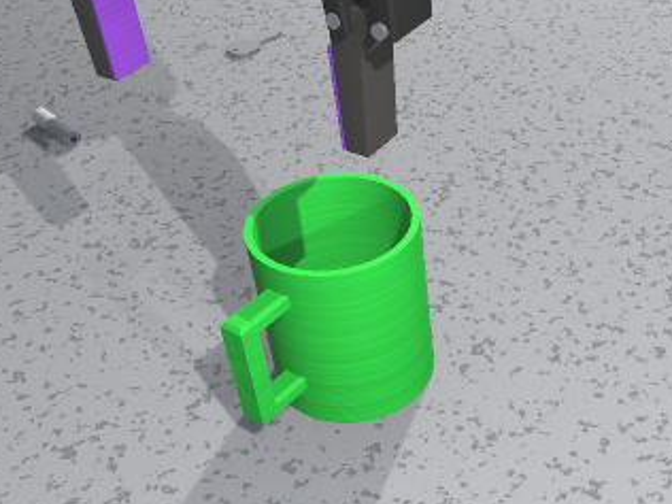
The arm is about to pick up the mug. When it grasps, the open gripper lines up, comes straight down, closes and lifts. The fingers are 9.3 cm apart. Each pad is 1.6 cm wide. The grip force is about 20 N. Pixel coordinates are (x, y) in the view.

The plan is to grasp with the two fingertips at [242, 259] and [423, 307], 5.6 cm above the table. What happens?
It's held firmly, and lifts cleanly.
